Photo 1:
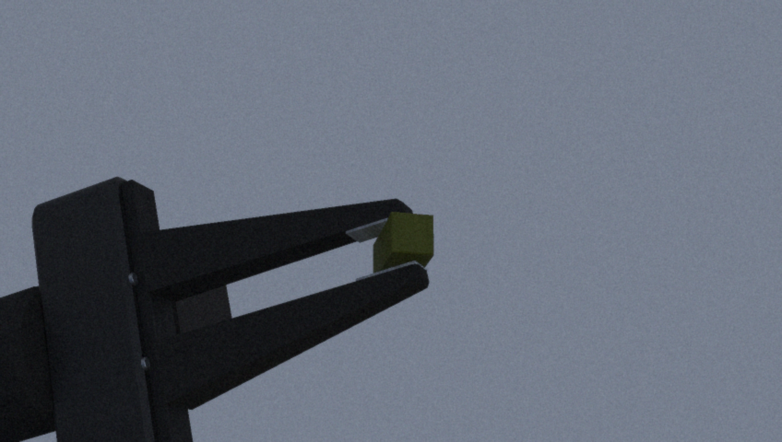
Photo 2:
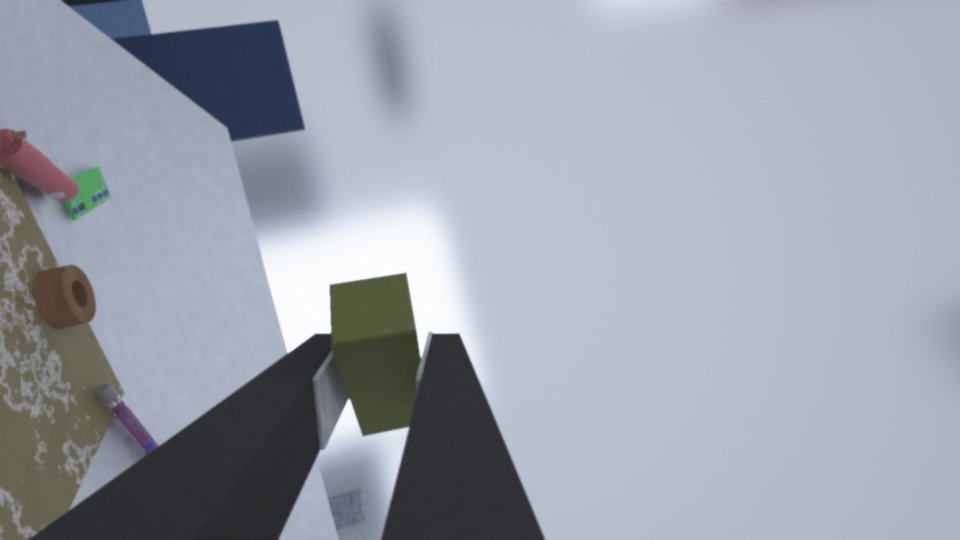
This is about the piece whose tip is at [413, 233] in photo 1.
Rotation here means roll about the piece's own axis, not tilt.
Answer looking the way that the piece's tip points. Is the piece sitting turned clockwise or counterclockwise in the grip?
Counterclockwise
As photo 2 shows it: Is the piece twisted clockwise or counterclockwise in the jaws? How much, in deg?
12° counterclockwise
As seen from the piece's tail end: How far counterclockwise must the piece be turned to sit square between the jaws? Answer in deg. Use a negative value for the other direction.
-12
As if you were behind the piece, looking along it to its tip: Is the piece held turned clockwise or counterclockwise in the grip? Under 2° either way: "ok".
Counterclockwise
